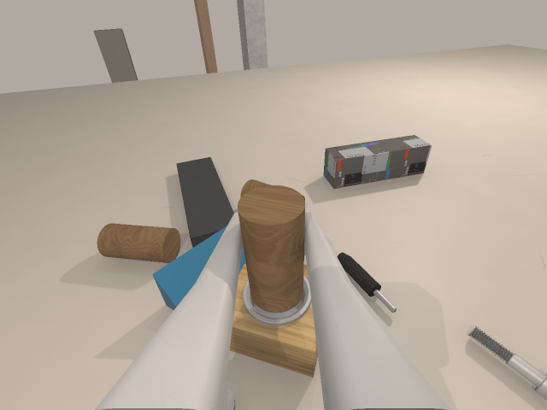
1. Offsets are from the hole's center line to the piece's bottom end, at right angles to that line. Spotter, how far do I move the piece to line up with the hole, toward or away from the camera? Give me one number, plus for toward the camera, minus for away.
-9.5 mm
